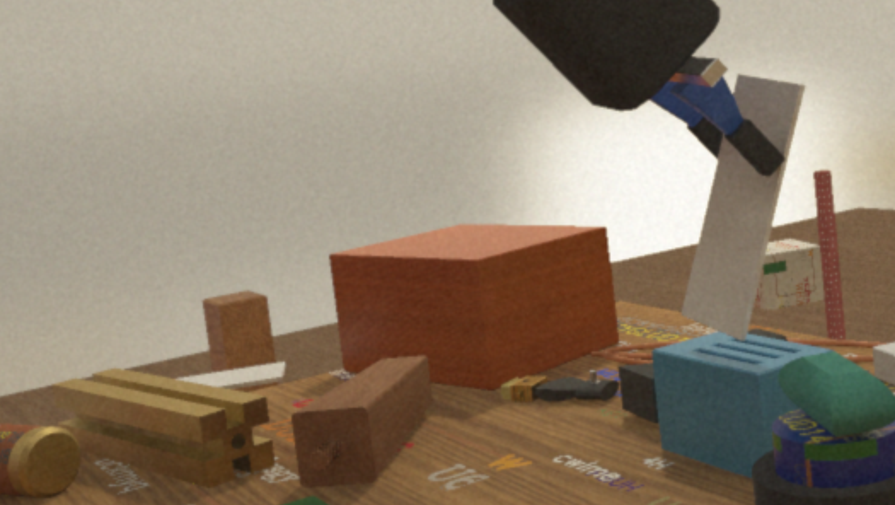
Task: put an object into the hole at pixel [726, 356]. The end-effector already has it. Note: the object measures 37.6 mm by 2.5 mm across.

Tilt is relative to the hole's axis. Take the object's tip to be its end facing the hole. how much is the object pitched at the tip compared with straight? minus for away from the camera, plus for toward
+4°
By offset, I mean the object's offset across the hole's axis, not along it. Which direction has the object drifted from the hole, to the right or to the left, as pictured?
It has drifted to the left.
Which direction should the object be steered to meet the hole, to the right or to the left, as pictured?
It should be steered to the right.
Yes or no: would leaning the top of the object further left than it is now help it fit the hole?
yes
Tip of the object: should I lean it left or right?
Right.
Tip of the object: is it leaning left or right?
Left.
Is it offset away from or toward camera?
Away
